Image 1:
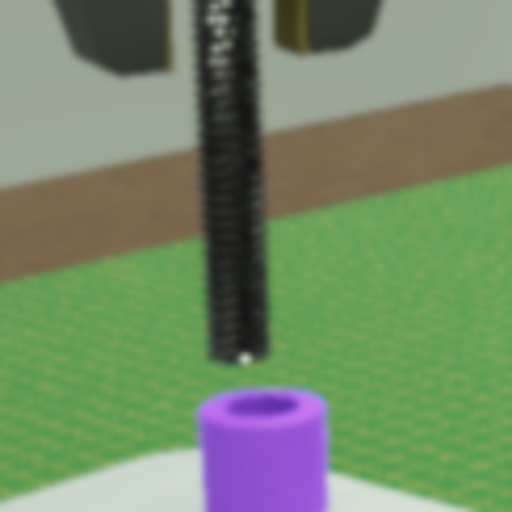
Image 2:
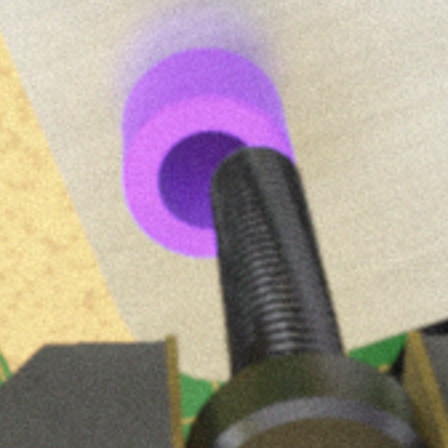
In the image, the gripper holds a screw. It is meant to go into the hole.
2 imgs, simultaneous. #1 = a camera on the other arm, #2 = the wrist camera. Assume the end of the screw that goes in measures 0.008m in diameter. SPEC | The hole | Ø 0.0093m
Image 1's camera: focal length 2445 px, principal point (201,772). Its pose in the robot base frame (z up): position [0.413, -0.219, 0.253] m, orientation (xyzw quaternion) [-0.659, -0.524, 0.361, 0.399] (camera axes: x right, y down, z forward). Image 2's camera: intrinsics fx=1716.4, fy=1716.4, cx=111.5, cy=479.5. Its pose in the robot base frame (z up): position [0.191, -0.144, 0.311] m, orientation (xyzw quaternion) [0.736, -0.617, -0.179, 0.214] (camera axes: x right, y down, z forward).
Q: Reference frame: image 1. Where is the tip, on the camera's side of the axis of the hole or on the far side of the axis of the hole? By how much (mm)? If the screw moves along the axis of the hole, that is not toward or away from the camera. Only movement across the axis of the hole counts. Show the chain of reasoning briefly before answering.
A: Image 1: tip at (239,355), hole at (261,406)
Image 2: tip at (255,187), hole at (209,180)
Let g be the gap along the axis, d the offset away from image 1's camera, and s the offset to the right in image 1
s ≈ -2.3 mm
In image 1 it looks 6.0 mm out along the axis: 0.96 g + 0.28 d = 6.0
In image 2 it looks 1.1 mm out along the axis: 0.39 g + 0.8 d - 0.46 s = 1.1
Solving: g = 7.3 mm, d = -3.5 mm
=> camera's side, 3.5 mm
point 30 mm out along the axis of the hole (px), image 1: (249,151)
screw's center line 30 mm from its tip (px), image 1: (227,93)
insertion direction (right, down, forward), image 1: [0.06, 0.91, 0.42]
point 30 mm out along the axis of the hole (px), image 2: (230,340)
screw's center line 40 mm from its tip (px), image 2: (299,426)
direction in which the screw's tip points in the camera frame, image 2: [0.00, -0.52, 0.85]
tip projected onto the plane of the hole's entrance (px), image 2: (249,155)
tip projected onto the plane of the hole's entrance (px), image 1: (242,415)
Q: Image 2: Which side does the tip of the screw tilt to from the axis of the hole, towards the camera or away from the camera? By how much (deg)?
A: away, 1°
